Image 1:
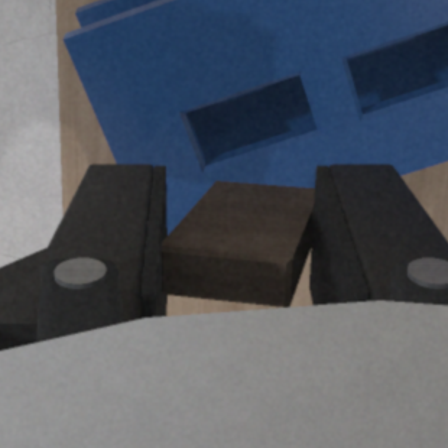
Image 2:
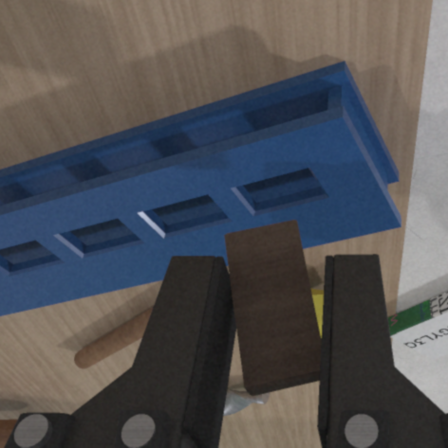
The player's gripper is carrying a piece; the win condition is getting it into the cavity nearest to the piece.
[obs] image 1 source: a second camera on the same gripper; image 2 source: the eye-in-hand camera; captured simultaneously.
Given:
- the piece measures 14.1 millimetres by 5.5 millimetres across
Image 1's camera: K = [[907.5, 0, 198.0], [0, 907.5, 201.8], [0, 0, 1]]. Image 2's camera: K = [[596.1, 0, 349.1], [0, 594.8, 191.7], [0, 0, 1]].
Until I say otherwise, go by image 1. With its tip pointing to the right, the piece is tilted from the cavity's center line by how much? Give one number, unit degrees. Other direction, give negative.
+11
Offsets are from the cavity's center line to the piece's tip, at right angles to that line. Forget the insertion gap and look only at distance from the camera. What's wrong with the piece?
Too far from the camera.
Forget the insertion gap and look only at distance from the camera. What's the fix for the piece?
Move it toward the camera.
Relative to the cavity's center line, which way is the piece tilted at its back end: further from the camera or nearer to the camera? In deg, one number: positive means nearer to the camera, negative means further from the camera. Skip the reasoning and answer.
+13
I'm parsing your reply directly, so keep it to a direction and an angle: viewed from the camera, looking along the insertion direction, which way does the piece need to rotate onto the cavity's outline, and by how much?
counterclockwise 20°
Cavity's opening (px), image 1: (251, 123)
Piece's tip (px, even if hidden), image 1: (267, 203)
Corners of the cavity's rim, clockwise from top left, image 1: (185, 115), (300, 76), (318, 131), (205, 168)
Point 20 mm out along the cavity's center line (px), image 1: (260, 180)
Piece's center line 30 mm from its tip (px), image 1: (223, 278)
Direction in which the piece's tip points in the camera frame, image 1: [0.23, -0.26, 0.94]
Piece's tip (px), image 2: (262, 231)
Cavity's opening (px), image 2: (280, 192)
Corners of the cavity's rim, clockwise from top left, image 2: (235, 189), (308, 170), (325, 196), (254, 213)
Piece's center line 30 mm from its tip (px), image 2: (288, 384)
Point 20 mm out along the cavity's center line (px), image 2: (270, 269)
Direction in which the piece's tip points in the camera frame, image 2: [-0.22, -0.84, 0.50]
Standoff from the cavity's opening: 15 mm
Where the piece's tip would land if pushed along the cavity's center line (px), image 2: (270, 175)
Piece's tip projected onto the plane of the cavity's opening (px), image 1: (260, 158)
